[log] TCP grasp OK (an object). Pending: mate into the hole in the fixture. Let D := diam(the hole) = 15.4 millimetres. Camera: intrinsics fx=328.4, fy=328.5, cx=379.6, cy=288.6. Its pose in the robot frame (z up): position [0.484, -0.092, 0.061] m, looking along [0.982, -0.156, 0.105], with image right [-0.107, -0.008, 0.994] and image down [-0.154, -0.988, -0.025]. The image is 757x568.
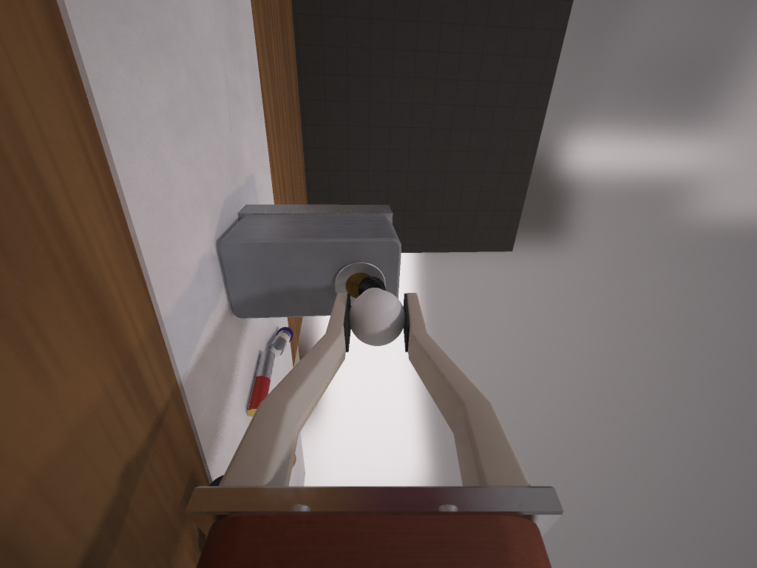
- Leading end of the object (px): (371,287)
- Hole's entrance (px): (360,285)
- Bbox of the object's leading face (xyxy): [358, 276, 384, 299]
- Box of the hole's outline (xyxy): [345, 272, 375, 298]
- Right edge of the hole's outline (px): (375,283)
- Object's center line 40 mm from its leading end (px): (379,330)
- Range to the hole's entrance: 17.1 cm
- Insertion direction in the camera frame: [-0.10, -0.48, 0.87]
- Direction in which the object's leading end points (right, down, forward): [-0.11, -0.44, 0.89]
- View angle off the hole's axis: 28°
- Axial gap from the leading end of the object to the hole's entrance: 0.0013 m
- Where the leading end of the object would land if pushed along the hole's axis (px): (371,286)
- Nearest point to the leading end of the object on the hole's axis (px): (360,287)

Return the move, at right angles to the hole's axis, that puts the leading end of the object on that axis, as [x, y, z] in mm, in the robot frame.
[-0.2, 0.5, -5.7]

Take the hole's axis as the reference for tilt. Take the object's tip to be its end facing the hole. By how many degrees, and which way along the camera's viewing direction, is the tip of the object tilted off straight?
2° away from the camera

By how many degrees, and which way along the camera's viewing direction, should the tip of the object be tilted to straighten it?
2° toward the camera

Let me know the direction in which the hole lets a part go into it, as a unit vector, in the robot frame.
[0.94, 0.34, 0.00]

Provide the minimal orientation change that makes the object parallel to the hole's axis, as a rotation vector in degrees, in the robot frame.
[0, 0, 2]

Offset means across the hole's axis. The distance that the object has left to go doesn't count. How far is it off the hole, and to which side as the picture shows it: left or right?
5.5 mm to the right

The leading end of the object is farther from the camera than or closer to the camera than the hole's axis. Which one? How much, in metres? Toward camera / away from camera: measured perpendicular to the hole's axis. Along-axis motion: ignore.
Farther, 0.0013 m

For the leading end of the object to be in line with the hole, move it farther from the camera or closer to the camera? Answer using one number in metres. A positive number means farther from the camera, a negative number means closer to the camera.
-0.0013

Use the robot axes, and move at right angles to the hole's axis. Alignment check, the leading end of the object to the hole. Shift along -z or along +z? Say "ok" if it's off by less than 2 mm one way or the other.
-z

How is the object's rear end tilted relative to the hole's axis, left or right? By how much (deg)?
0°
